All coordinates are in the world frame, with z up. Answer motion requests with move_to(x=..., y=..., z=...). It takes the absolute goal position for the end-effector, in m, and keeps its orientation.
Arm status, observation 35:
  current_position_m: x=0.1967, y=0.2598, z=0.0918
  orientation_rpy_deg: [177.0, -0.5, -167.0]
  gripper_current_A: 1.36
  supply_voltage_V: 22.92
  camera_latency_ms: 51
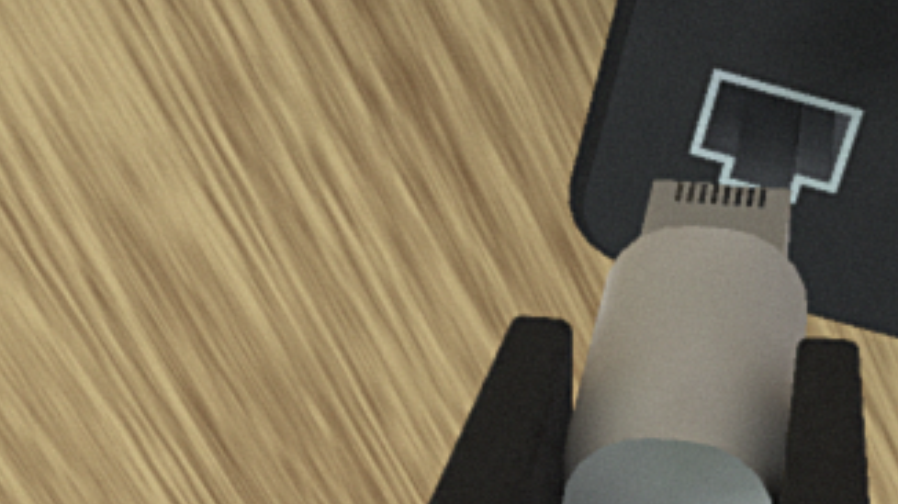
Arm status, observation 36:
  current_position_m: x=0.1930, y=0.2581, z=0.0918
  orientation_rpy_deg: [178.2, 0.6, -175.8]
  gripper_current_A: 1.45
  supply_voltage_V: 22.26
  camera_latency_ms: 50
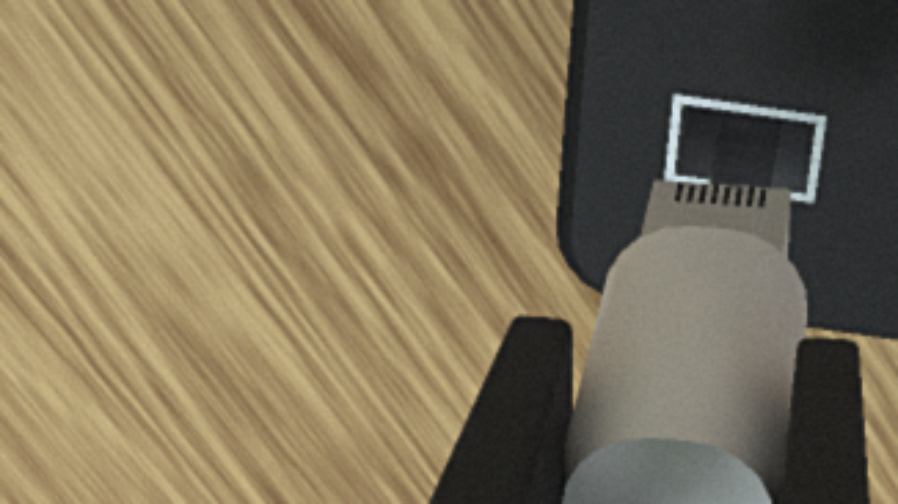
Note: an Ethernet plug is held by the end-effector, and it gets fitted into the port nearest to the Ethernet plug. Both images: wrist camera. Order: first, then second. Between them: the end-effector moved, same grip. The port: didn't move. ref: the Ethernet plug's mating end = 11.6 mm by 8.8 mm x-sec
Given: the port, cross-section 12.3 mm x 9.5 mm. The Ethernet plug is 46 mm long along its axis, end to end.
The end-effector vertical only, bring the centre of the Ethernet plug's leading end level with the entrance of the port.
move_to(x=0.1930, y=0.2581, z=0.0751)
